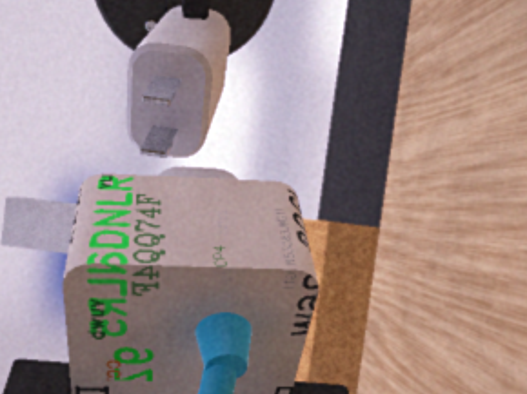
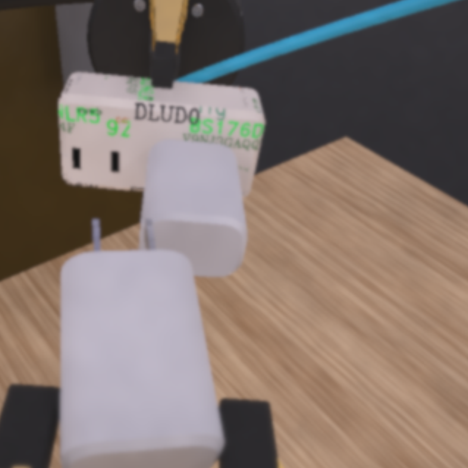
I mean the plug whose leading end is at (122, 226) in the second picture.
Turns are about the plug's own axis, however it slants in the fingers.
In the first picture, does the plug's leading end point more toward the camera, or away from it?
Toward
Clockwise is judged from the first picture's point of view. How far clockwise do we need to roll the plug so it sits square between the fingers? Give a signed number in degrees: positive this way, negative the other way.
1
